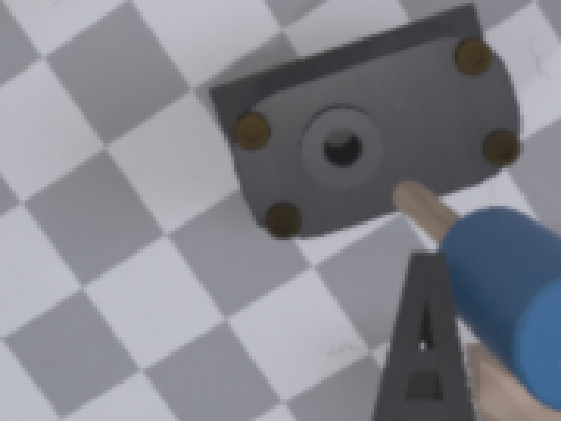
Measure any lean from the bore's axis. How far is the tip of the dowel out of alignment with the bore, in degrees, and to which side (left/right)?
9 degrees, left
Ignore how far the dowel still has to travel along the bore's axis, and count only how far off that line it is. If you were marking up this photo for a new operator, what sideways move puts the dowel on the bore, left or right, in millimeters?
Left, 7.8 mm
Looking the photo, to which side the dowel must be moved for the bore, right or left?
Left
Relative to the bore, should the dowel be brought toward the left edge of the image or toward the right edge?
It should be brought toward the left edge.
